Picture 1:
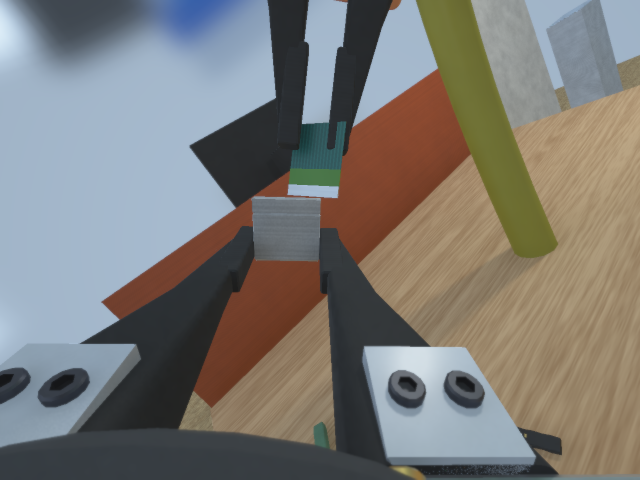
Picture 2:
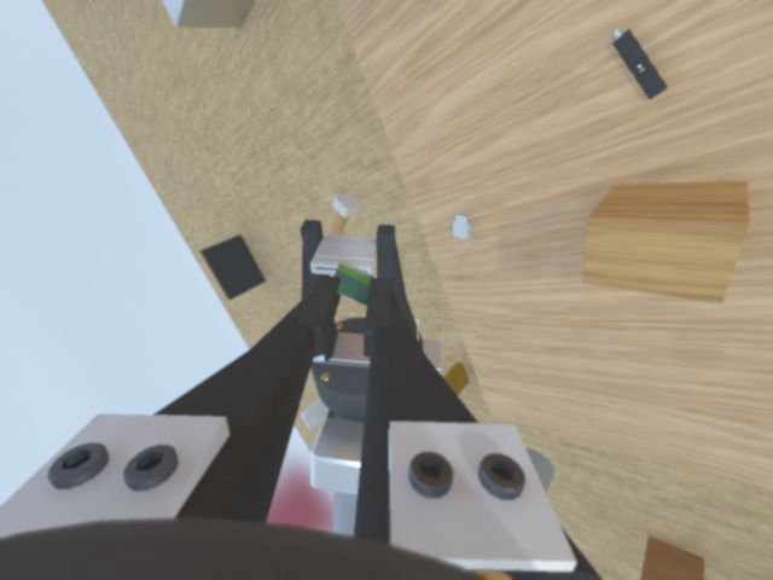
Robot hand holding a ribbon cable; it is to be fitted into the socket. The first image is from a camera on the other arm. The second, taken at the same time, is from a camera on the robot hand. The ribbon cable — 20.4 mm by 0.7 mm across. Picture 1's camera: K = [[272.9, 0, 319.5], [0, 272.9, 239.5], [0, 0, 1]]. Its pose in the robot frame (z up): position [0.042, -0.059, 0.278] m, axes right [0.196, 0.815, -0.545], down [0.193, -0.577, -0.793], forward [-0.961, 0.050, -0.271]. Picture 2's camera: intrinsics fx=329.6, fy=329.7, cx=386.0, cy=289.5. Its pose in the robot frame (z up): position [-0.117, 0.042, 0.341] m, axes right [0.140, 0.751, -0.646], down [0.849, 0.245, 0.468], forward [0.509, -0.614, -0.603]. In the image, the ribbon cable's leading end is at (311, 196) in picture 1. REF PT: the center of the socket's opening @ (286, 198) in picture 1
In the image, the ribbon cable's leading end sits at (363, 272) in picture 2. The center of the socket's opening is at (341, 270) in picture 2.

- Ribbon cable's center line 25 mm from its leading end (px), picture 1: (319, 127)
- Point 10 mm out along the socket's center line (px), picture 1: (286, 170)
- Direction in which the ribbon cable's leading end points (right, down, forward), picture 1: [-0.11, 0.99, 0.06]
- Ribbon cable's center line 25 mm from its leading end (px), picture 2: (358, 299)
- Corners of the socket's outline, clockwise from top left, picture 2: (315, 267), (367, 270), (367, 273), (315, 269)
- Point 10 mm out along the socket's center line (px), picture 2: (335, 285)
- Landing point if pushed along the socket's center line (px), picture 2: (363, 270)
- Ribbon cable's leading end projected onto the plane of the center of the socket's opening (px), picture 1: (311, 198)
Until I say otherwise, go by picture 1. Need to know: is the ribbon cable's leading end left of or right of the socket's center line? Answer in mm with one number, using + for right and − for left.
9.1
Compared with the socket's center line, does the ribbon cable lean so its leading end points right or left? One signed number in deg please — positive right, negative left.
-6
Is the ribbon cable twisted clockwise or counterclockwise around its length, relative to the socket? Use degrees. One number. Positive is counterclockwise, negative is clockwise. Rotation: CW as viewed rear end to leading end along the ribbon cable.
-27
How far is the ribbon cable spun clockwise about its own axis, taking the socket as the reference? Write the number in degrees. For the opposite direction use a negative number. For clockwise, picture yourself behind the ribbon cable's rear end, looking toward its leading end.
27
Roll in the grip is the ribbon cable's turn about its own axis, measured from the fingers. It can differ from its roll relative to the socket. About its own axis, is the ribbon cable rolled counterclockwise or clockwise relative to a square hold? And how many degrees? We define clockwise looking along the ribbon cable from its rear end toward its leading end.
Clockwise, 27°
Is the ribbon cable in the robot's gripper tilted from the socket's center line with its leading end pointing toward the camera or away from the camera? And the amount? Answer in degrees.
Toward, 14°
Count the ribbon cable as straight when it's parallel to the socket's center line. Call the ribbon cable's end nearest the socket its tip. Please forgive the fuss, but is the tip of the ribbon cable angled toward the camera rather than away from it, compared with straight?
Yes
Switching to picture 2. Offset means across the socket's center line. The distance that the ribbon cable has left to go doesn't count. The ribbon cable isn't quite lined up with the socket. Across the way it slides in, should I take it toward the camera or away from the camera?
away
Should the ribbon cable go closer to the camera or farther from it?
Farther
